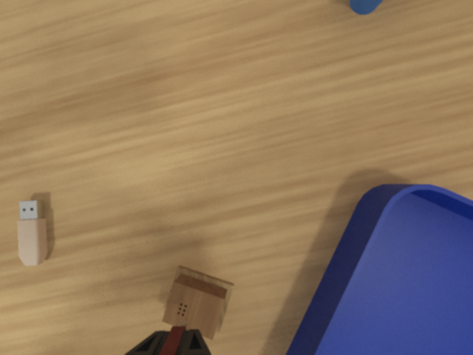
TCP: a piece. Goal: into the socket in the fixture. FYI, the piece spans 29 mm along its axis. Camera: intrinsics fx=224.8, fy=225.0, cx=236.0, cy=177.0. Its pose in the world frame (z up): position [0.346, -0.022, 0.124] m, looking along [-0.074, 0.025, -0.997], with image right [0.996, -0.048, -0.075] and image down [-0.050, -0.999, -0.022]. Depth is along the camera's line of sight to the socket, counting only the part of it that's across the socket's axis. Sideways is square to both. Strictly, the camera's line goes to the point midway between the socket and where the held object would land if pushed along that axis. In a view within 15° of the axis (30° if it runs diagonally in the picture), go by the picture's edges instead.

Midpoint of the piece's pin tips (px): (183, 324)
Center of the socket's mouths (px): (181, 309)
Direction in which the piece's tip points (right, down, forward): [0.02, 0.01, 1.00]
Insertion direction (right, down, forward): [0.07, 0.02, 1.00]
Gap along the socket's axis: 15.6 mm
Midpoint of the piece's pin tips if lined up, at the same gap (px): (171, 327)
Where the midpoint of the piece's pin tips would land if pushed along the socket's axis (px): (192, 306)
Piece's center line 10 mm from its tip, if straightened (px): (177, 338)

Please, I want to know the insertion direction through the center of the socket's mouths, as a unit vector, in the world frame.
[0.00, 0.00, -1.00]

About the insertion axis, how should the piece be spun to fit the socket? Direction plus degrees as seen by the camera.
CW 20°

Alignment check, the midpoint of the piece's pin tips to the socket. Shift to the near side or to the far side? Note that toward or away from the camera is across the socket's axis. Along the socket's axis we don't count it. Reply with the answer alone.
Far side

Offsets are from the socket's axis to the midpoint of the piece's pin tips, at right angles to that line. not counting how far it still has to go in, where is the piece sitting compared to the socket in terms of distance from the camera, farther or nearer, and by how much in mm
nearer, 4.6 mm

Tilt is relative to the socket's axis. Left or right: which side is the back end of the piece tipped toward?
Right

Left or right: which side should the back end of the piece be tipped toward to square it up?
Left

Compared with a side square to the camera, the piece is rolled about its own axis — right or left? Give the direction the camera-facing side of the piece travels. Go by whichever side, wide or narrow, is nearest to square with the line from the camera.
Left

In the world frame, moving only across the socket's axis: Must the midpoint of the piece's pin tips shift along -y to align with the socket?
Yes

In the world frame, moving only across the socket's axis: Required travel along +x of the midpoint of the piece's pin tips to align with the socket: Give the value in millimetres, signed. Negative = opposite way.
-6.2
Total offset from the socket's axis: 6.4 mm
